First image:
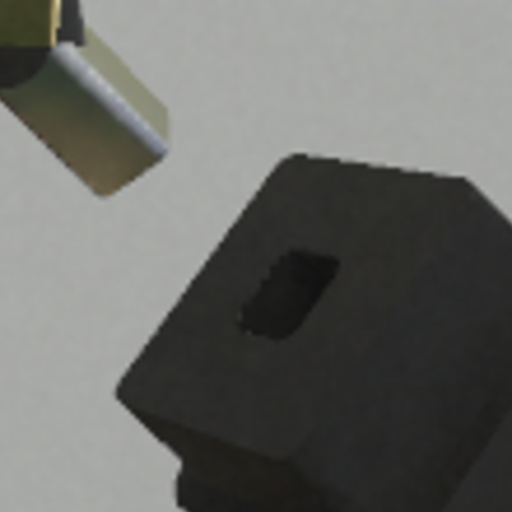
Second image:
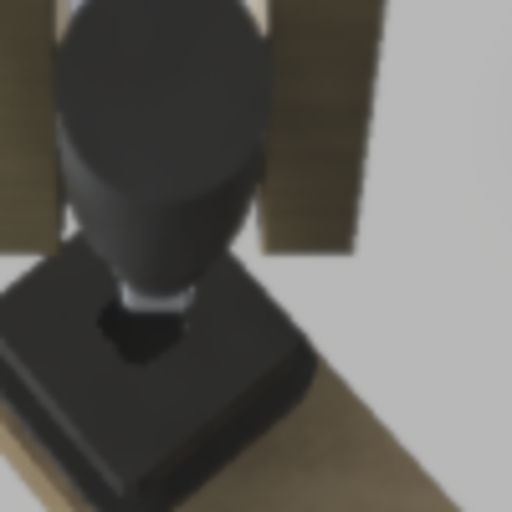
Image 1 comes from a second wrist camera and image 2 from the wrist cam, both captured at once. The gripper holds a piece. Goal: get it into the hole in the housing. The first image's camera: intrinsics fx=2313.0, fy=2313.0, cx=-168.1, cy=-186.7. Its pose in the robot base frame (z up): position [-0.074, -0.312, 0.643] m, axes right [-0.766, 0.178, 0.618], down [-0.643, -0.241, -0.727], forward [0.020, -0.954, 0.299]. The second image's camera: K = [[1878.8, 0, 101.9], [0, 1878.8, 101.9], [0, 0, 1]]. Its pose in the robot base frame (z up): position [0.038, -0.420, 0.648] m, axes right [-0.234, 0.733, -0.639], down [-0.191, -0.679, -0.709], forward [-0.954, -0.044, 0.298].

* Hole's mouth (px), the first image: x=286, y=293

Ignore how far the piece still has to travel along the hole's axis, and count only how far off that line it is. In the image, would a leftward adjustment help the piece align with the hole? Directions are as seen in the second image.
Yes

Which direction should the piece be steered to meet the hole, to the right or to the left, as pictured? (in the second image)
It should be steered to the left.
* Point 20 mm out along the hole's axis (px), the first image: x=48, y=57
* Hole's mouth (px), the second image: x=141, y=323
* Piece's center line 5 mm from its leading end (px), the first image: x=73, y=93
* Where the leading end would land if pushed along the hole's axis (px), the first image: x=288, y=306

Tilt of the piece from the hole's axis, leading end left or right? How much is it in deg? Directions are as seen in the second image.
0°
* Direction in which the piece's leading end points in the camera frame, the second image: [0.02, 0.37, 0.93]
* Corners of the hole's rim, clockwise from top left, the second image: x=90, y=319, x=146, y=274, x=192, y=327, x=137, y=373
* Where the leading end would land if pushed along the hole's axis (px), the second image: x=156, y=323

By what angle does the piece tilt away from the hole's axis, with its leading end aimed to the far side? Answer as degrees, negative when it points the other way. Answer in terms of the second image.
0
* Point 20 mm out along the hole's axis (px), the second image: x=141, y=247
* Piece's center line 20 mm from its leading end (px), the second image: x=160, y=185
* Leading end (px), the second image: x=157, y=276
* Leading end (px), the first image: x=134, y=153
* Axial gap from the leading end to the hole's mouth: 1.30 cm
